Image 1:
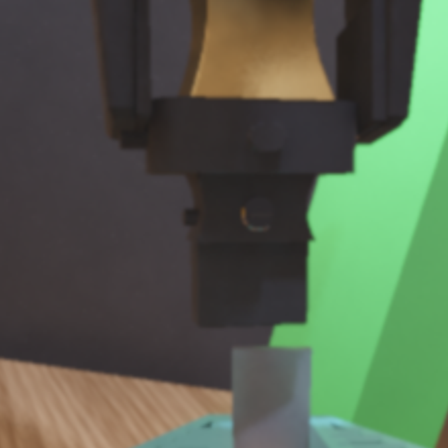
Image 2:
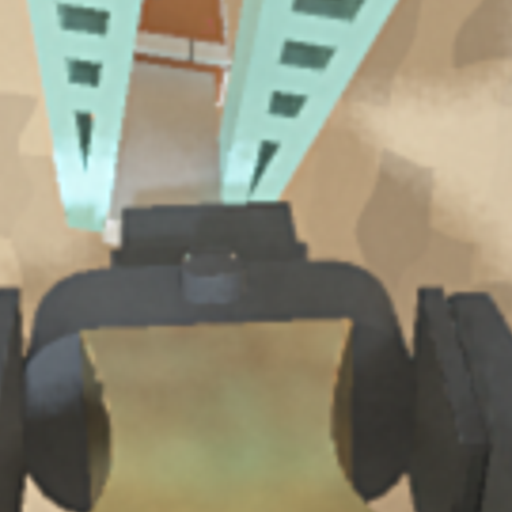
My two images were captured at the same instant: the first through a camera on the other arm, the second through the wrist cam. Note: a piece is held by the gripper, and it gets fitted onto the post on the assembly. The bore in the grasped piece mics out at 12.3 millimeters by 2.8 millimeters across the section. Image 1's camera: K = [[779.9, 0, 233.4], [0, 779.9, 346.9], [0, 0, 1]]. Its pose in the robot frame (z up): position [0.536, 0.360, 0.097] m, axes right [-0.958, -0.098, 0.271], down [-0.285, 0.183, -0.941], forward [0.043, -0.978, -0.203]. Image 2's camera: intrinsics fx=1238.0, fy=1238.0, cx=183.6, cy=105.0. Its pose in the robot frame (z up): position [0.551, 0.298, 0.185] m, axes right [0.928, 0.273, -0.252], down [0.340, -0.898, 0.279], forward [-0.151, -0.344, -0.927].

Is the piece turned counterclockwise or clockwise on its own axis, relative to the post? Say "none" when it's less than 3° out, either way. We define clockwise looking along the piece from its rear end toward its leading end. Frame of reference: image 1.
Counterclockwise

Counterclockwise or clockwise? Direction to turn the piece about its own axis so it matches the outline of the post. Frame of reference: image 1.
Clockwise

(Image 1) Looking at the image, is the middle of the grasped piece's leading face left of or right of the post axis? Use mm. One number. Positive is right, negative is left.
-3.5

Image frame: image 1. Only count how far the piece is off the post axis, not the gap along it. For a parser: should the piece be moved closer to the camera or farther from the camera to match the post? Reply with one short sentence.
It should be moved farther from the camera.

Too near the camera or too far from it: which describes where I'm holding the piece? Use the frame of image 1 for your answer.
Too near the camera.
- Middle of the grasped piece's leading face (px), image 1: x=249, y=322
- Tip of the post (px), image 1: x=271, y=347
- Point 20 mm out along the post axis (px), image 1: x=274, y=214
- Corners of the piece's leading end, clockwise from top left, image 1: x=190, y=321, x=295, y=317, x=308, y=324, x=198, y=328
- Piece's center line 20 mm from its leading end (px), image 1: x=249, y=184
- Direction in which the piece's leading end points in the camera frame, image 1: [0.00, 0.98, 0.19]
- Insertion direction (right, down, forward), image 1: [-0.01, 0.98, 0.18]
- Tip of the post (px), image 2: x=164, y=240
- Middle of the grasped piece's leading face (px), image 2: x=206, y=233
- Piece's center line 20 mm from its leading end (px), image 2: x=213, y=344
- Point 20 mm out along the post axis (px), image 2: x=160, y=347
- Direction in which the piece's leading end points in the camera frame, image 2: [-0.01, -0.36, 0.93]
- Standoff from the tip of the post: 4.3 mm
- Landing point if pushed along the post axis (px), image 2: x=206, y=214
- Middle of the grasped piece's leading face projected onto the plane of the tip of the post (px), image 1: x=248, y=351
